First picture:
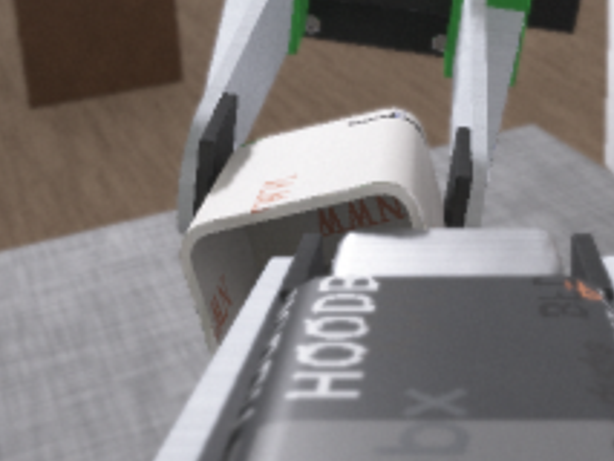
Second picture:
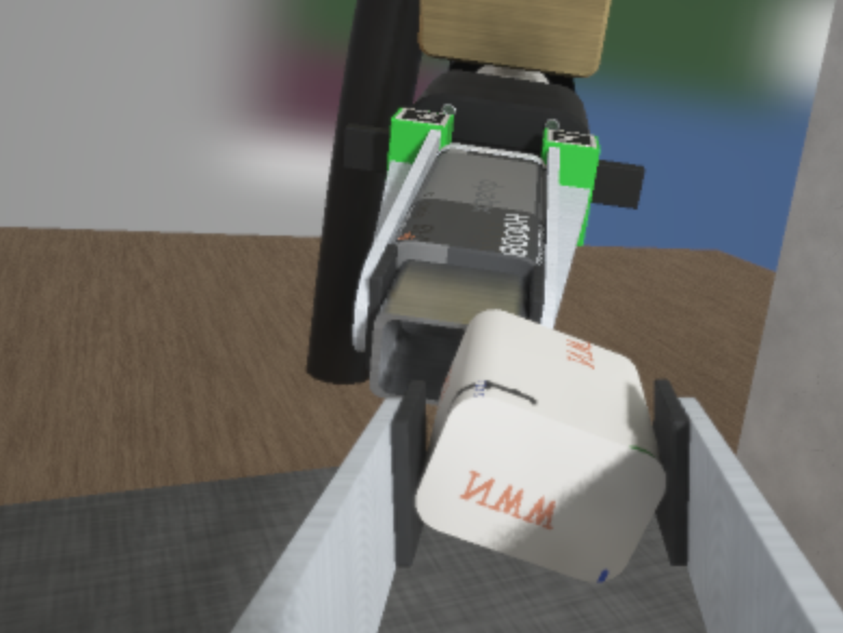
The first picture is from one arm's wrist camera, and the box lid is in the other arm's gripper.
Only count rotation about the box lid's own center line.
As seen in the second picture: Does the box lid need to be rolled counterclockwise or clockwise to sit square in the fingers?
counterclockwise
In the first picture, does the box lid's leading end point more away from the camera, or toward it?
toward
